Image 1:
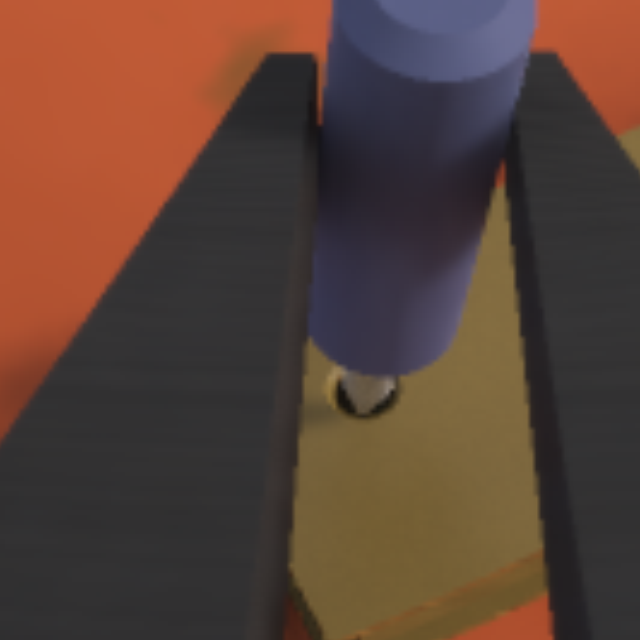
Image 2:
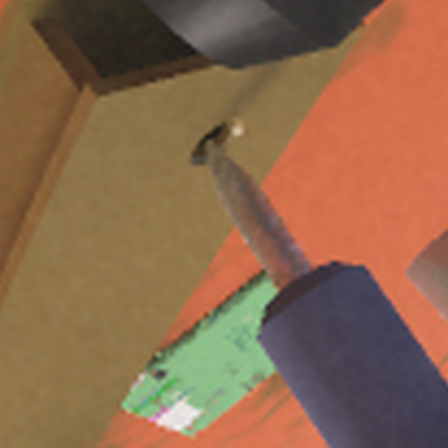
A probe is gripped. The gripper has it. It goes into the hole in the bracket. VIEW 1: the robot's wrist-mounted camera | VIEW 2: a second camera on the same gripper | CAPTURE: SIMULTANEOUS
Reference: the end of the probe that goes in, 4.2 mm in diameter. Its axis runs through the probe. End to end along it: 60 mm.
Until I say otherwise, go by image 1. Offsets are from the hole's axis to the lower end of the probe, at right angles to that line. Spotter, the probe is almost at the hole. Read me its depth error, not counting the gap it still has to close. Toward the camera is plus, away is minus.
+3 mm
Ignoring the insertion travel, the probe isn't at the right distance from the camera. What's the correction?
Move it farther from the camera.
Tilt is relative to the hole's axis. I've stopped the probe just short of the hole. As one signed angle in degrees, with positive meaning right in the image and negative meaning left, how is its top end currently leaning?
6°
